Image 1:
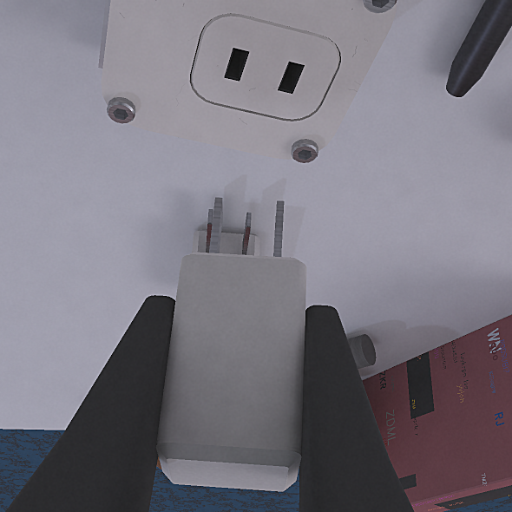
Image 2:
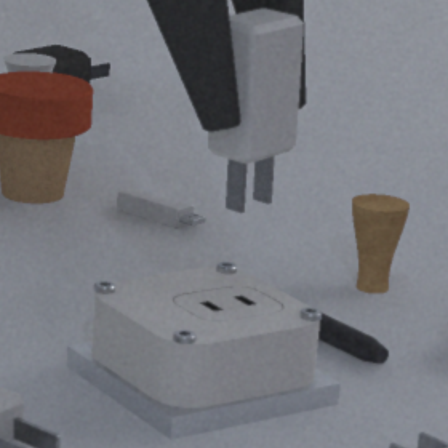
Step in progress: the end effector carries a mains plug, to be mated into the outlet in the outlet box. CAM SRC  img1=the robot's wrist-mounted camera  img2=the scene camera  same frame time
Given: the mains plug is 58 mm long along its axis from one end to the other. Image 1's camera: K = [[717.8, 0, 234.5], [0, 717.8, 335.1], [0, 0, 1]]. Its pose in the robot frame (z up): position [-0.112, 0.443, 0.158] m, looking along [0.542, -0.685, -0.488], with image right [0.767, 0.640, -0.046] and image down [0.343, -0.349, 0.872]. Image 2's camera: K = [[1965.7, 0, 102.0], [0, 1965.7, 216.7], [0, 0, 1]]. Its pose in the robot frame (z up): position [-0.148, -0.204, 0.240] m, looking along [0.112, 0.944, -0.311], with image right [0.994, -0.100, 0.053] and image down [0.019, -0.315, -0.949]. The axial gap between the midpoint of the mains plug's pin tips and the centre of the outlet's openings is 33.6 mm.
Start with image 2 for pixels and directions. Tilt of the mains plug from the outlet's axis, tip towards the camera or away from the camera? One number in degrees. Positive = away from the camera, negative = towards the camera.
1

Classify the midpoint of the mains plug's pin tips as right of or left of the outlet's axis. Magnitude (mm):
3.9 mm right

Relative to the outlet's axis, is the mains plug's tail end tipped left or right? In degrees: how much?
1° left

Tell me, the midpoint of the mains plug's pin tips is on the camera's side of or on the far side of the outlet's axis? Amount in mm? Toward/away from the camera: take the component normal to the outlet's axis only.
5.6 mm to the camera's side

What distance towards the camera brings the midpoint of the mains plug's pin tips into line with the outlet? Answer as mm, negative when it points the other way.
-5.6

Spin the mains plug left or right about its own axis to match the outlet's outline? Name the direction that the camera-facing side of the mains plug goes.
Left

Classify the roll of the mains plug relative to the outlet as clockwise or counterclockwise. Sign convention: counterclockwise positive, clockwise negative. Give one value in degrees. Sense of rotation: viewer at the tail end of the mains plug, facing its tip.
15
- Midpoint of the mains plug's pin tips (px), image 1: (249, 207)
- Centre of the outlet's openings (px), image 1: (263, 71)
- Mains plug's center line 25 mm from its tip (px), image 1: (241, 309)
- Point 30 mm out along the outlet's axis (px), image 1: (260, 173)
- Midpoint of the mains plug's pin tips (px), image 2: (248, 206)
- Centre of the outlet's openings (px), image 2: (228, 303)
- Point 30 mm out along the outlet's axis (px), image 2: (235, 211)
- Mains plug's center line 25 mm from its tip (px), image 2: (253, 126)
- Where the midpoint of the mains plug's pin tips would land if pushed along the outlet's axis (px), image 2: (240, 310)
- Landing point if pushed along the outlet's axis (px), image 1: (254, 94)
